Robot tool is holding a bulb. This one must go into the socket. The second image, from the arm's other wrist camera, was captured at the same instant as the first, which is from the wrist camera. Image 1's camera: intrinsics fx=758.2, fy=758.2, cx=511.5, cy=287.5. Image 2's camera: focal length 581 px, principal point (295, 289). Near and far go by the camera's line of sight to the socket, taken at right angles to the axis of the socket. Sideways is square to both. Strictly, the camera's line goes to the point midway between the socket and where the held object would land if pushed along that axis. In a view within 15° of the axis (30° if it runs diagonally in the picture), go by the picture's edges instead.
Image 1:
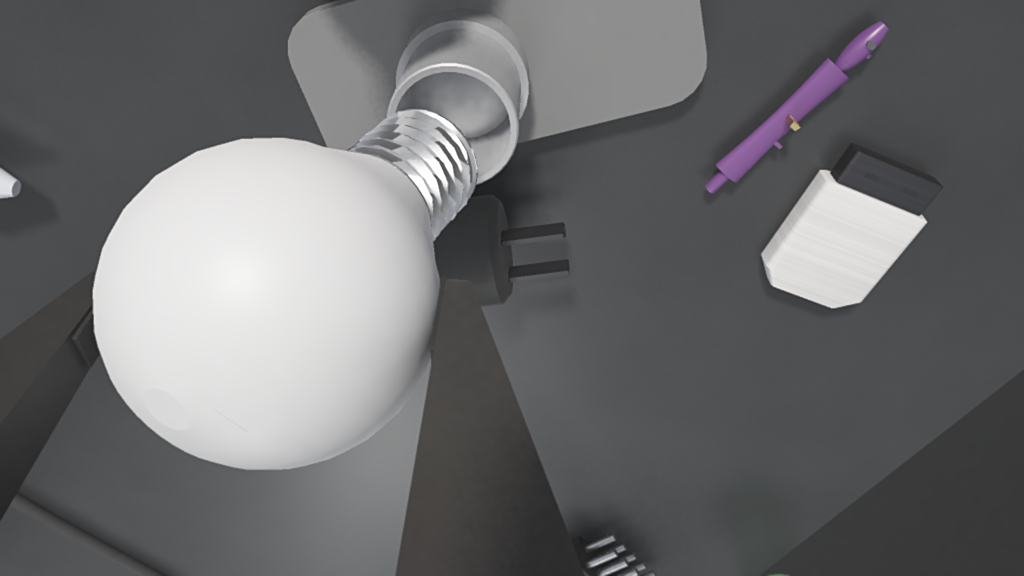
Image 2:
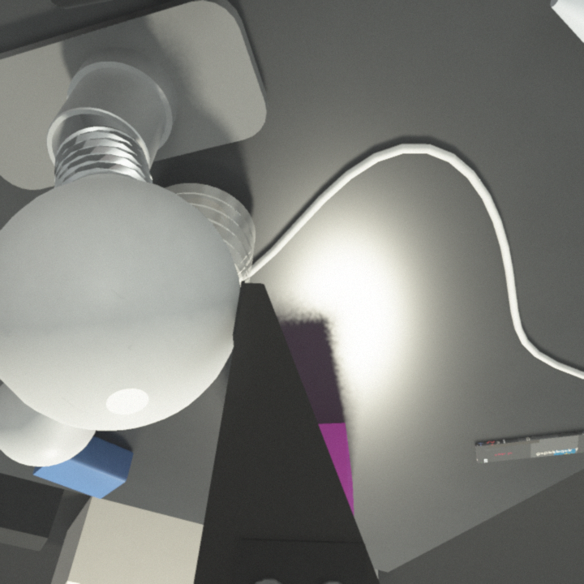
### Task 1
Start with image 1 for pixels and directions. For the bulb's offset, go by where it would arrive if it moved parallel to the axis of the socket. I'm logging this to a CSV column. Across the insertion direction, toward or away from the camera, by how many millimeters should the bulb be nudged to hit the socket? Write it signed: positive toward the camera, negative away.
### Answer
4.5
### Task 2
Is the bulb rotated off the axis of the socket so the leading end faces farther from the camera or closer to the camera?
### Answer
Closer
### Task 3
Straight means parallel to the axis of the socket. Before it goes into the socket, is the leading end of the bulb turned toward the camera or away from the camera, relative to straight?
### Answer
toward
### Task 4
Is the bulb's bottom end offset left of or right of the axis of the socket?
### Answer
Left
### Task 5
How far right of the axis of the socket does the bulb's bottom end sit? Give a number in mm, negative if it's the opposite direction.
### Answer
-3.6
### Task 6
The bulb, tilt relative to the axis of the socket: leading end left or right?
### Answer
Right
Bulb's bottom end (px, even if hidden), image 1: (427, 160)
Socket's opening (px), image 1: (452, 129)
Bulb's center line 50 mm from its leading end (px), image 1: (305, 277)
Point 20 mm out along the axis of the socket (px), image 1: (443, 166)
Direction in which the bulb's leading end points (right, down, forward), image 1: [0.34, -0.54, 0.77]
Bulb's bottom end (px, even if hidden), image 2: (102, 164)
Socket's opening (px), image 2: (98, 155)
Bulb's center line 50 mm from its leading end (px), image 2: (114, 278)
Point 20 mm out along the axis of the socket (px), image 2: (78, 193)
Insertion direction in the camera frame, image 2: [0.03, -0.70, 0.71]
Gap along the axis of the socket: 10.2 mm
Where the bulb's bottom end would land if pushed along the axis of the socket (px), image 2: (111, 145)
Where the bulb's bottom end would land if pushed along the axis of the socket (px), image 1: (433, 142)
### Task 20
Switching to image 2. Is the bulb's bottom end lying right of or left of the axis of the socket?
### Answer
Right
